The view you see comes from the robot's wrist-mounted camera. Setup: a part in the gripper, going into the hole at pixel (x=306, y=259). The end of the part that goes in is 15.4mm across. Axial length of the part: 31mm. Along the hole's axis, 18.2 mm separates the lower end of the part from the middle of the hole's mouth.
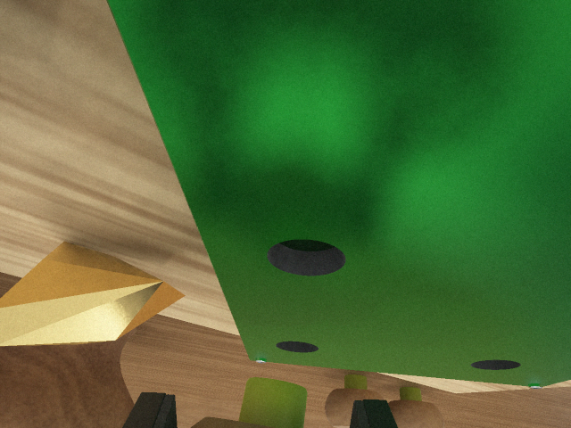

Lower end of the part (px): (277, 384)
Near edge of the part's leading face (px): (277, 379)
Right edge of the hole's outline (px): (345, 262)
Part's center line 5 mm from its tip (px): (273, 406)
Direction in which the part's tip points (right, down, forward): [0.16, -0.82, 0.55]
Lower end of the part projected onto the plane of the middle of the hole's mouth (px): (283, 313)

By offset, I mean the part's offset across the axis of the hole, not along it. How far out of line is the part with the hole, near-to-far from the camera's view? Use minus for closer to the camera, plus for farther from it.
+34.0 mm

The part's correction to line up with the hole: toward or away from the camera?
Toward

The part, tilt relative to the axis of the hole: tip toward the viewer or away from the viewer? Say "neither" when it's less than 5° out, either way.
neither

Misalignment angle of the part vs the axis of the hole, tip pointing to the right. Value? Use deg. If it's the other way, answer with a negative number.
4

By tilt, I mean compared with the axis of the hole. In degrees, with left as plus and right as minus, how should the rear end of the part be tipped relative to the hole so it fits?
-4°
